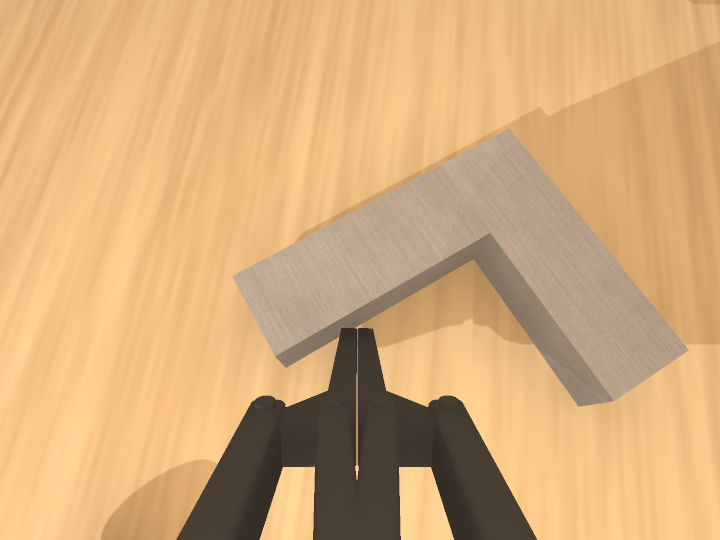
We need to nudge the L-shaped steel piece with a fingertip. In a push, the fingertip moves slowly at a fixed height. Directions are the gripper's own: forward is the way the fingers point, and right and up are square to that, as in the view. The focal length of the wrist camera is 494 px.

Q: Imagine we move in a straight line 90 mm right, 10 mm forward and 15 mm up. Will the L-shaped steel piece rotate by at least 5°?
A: Yes

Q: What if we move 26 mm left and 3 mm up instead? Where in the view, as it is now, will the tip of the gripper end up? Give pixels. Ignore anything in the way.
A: (276, 336)

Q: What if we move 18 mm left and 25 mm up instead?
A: (297, 269)
